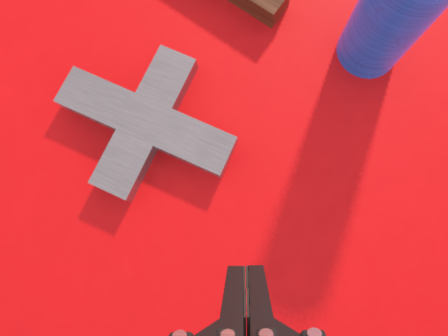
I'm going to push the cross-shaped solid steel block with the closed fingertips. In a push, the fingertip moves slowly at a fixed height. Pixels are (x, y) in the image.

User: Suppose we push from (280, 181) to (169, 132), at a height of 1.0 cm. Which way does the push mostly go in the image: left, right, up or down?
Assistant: left

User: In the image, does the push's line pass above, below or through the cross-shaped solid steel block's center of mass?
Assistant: Through it

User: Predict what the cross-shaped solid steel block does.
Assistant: It slides along with almost no turn.
